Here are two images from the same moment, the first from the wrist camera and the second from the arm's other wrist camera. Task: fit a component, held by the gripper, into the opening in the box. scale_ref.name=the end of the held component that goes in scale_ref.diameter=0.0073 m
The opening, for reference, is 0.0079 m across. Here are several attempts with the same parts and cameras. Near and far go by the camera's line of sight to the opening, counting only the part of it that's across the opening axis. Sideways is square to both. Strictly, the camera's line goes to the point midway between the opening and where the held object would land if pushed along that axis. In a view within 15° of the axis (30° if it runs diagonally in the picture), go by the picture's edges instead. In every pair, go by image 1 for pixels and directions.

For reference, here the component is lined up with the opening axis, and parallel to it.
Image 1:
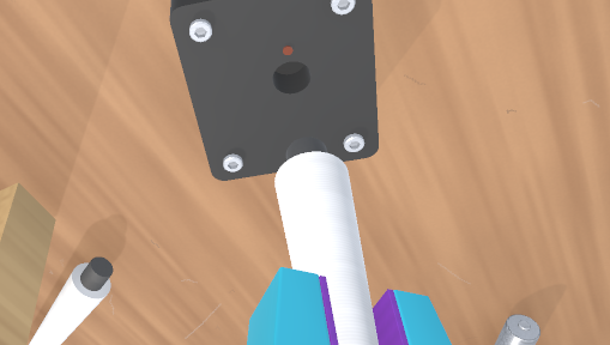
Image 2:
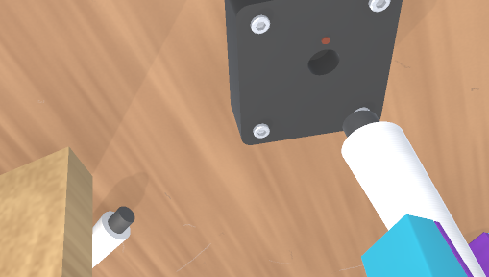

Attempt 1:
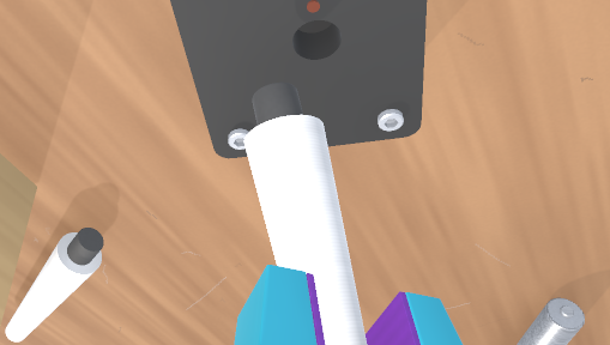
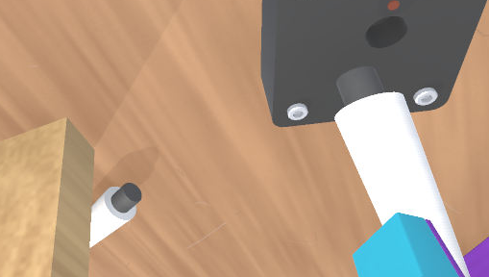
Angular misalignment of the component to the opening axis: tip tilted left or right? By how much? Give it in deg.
left, 8°

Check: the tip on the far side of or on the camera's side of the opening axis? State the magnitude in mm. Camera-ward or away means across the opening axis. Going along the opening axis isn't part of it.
far side, 3 mm

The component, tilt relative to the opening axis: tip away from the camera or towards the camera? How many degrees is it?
towards, 20°
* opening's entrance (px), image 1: [316, 40]

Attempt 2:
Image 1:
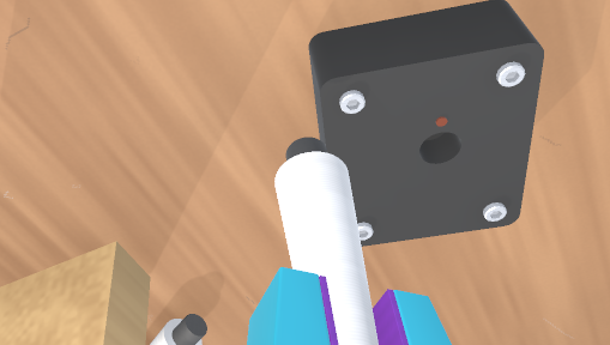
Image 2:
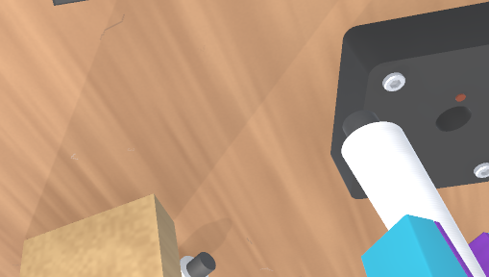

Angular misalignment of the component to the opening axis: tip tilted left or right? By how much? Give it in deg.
0°

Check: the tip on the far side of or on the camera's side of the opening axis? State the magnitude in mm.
camera's side, 16 mm

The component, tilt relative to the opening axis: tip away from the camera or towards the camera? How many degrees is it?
0°
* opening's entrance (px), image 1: [440, 148]
